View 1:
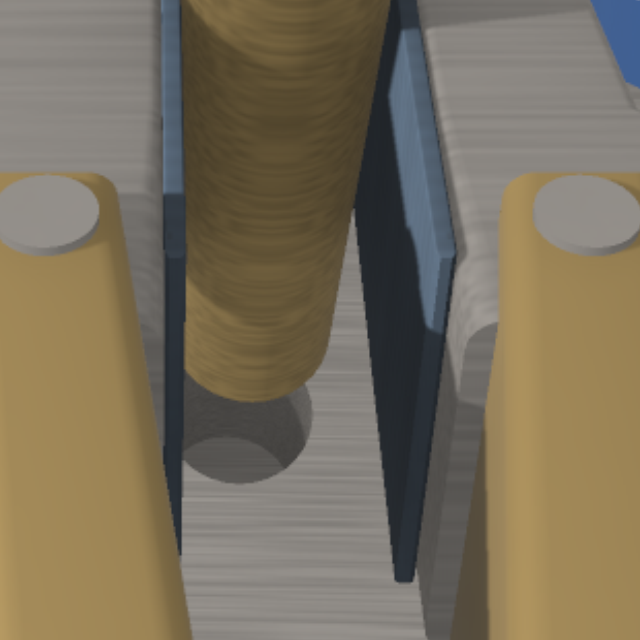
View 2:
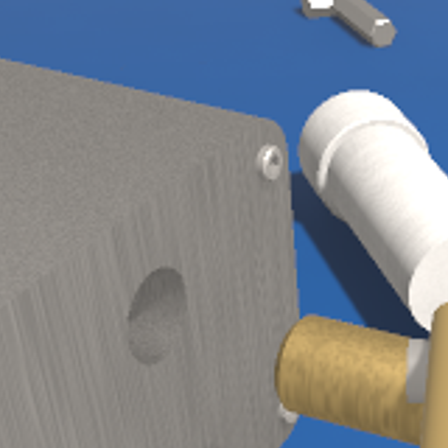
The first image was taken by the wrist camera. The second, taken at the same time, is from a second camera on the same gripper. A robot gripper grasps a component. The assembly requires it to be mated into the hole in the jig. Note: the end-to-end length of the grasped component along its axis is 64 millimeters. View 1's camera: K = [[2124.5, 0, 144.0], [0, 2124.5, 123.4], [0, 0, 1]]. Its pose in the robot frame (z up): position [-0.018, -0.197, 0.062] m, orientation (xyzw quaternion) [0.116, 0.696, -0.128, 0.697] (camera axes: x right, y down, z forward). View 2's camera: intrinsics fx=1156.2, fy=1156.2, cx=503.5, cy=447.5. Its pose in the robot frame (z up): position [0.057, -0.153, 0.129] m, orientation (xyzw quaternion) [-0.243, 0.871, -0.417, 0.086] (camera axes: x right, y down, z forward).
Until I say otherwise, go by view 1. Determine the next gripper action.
Swing the component's rear end 2 degrees closer to the camera, pivoting on its tip. Shift the component 1.0 mm farther from the camera. Then push it straight in.
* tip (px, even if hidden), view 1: [249, 334]
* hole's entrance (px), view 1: [238, 412]
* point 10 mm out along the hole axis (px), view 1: [244, 363]
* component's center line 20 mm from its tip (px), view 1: [263, 196]
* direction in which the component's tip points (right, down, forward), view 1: [0.00, 0.50, 0.86]
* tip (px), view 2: [293, 361]
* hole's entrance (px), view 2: [158, 316]
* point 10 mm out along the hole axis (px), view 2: [235, 338]
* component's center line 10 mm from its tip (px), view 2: [377, 382]
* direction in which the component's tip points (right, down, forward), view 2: [-0.94, -0.25, 0.23]
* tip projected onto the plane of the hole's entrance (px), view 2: [152, 321]
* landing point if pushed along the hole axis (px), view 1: [238, 424]
